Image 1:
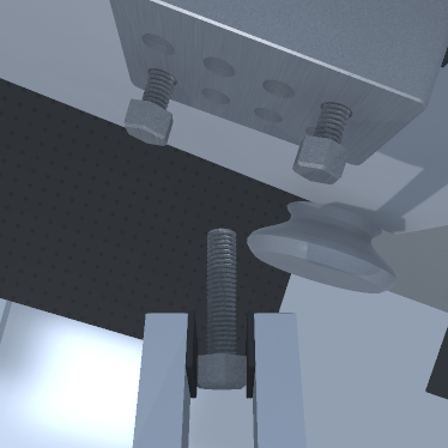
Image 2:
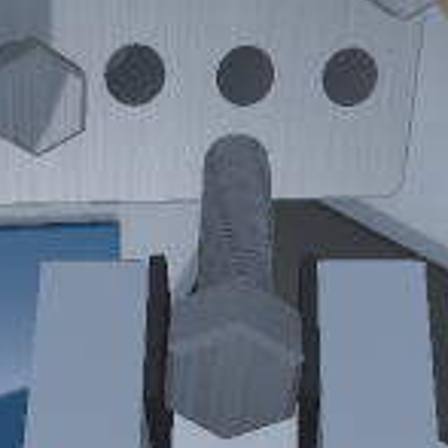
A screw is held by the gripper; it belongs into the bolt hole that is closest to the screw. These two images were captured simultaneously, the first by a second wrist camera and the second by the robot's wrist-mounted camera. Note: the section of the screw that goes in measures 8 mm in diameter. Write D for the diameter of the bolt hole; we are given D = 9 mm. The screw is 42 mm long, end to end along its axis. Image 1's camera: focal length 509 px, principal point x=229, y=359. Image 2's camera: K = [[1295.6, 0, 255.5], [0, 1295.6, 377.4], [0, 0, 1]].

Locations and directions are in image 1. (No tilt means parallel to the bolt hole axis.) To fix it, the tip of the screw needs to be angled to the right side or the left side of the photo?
It needs to be angled to the right side.
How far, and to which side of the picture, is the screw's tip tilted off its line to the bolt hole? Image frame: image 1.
16.3° to the left
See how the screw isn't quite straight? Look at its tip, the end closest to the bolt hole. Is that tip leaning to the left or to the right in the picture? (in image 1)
Left
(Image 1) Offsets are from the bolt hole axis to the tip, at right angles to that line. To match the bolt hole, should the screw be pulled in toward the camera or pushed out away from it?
Pushed out
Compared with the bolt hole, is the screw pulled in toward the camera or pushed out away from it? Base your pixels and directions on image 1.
Pulled in
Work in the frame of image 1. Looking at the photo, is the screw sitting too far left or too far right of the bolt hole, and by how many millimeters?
Too far left, 3.0 mm
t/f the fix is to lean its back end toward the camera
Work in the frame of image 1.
false
